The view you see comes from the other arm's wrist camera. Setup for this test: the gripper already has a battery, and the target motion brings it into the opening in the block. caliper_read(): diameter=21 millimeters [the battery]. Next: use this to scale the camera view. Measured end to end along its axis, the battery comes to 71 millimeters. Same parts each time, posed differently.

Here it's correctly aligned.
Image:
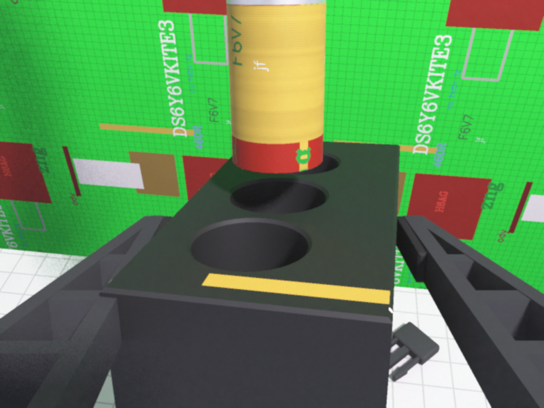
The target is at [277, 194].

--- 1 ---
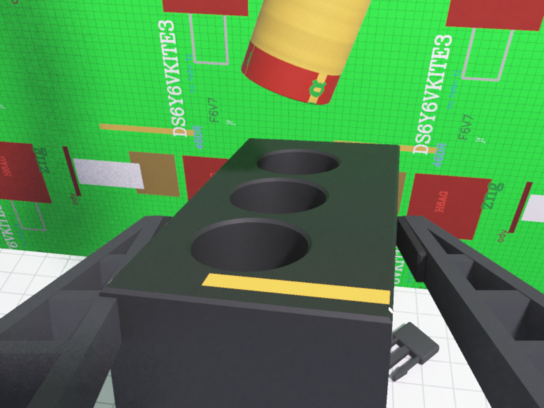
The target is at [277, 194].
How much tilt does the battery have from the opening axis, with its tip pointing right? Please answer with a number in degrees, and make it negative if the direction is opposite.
-20
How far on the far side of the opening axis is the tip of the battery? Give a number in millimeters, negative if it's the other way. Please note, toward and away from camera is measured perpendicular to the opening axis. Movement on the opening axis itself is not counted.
-1
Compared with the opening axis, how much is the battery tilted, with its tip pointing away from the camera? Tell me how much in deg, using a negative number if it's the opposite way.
4
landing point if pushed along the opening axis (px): [285, 195]
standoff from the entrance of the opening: 26 mm

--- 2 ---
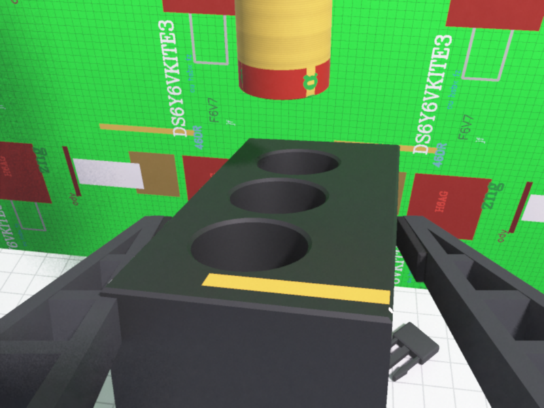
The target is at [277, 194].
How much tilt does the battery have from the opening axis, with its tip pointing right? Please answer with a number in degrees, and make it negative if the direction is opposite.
0
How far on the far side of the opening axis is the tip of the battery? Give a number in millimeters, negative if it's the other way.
6
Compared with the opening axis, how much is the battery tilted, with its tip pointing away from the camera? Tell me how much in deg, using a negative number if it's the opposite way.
10
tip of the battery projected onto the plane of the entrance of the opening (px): [284, 185]
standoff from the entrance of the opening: 25 mm

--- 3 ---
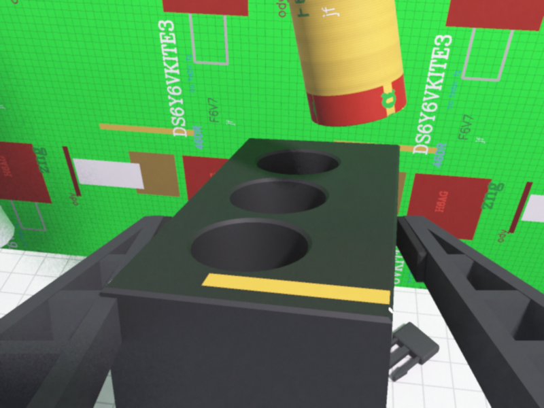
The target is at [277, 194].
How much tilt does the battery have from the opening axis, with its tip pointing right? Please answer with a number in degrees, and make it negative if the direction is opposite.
11
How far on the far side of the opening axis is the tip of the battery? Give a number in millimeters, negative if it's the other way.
-2
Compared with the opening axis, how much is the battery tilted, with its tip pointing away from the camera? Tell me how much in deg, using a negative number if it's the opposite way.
4
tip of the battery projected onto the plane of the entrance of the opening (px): [354, 198]
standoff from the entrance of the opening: 21 mm

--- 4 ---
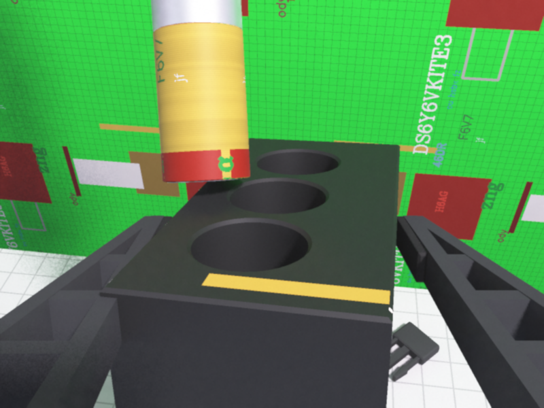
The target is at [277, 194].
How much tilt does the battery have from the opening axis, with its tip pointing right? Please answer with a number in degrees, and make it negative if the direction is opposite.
1
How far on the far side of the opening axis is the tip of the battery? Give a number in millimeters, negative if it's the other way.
3
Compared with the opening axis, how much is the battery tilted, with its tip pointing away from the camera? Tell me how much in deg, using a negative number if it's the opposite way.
-17
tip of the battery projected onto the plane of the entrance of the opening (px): [207, 191]
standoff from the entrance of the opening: 3 mm
